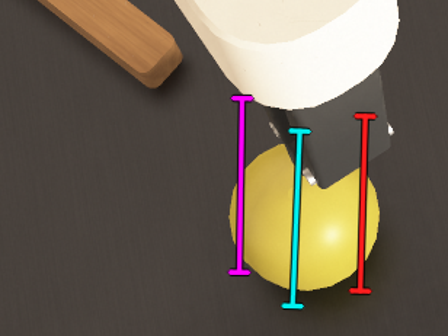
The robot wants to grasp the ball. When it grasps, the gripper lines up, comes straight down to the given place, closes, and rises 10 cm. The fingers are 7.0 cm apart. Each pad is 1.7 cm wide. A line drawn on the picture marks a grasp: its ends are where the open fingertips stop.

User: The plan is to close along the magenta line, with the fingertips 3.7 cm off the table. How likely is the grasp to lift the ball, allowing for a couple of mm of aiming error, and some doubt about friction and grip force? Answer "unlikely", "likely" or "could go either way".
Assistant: unlikely
